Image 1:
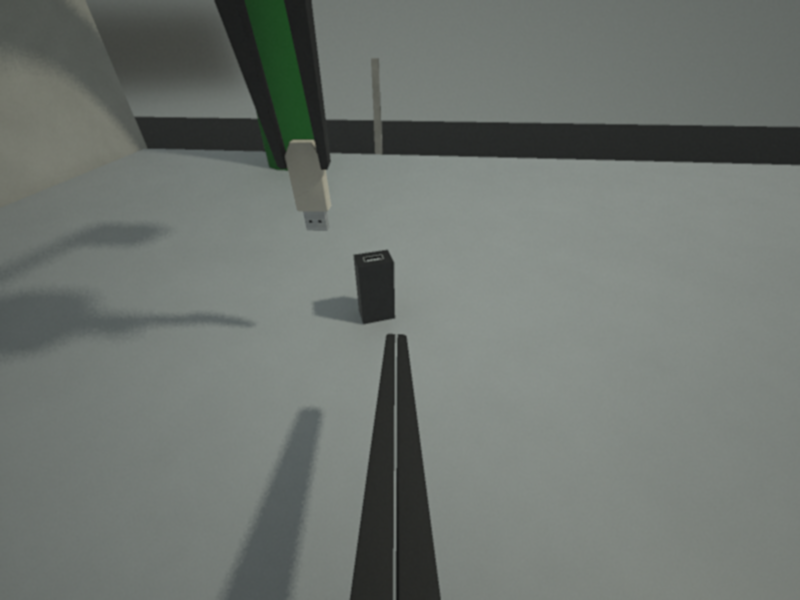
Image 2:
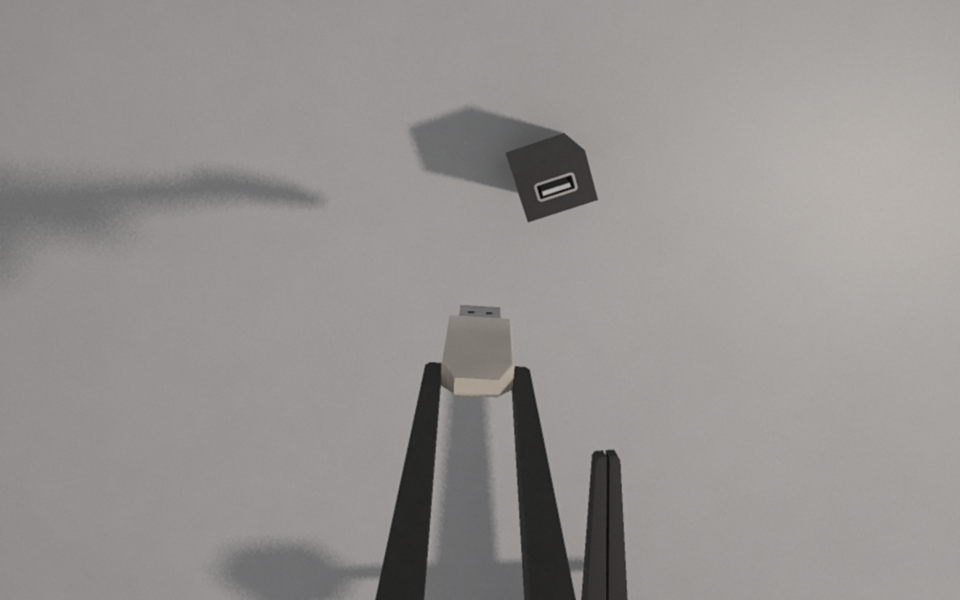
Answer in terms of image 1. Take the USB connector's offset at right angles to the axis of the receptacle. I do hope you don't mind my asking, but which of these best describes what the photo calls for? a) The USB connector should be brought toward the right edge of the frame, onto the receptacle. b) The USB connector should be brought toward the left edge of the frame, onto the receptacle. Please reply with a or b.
a

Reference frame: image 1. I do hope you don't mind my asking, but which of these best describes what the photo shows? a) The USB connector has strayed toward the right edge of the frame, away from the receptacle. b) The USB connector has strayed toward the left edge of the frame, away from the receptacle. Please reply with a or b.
b

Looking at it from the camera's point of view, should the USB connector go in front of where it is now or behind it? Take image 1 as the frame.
behind

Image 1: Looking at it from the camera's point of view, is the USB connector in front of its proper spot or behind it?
front

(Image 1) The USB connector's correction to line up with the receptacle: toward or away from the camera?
Away

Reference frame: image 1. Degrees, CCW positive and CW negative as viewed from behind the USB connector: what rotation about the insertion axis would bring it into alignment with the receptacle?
22°

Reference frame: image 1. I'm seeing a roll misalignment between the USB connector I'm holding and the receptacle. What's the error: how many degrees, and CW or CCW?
22° CW

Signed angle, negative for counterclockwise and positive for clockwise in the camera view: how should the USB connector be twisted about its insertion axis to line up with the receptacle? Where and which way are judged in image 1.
-22°
